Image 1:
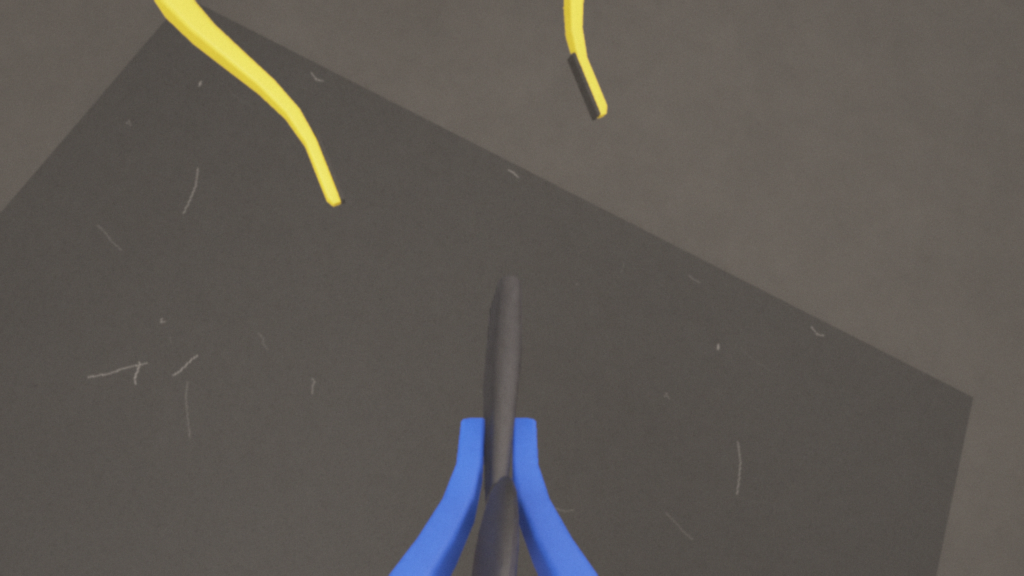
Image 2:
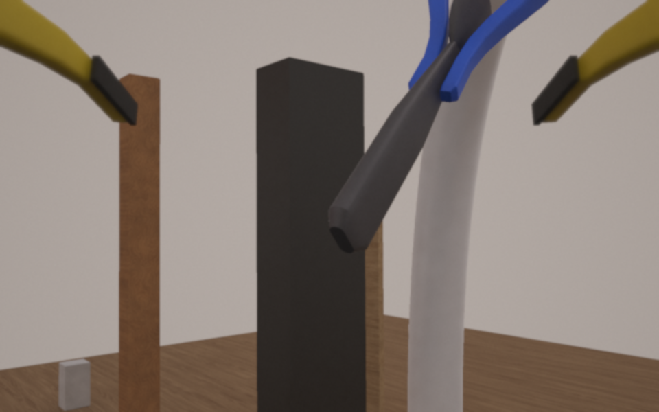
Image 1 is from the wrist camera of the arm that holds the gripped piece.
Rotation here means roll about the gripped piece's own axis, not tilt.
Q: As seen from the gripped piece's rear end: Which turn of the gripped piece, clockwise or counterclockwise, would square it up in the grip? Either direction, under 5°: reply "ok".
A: counterclockwise
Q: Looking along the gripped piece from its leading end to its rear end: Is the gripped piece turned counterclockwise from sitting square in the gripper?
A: yes
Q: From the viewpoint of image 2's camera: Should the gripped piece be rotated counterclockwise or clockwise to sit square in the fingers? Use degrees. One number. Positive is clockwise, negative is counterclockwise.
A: 15.3
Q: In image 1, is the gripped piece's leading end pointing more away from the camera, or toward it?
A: away
